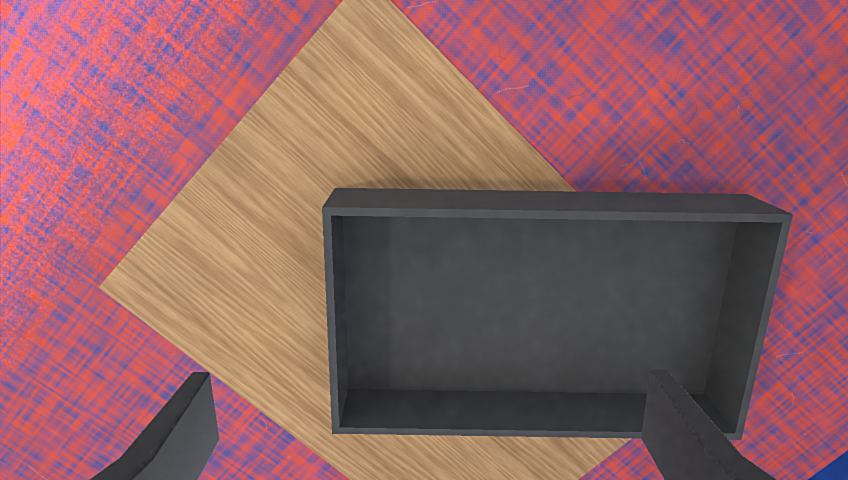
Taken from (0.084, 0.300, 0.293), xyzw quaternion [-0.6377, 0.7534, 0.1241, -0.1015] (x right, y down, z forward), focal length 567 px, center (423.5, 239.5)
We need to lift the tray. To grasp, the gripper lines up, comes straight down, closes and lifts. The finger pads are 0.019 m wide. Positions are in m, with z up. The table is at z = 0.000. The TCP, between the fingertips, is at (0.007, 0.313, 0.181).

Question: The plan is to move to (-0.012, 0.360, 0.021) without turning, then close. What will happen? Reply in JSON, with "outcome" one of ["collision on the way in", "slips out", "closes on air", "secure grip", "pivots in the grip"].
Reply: {"outcome": "secure grip"}
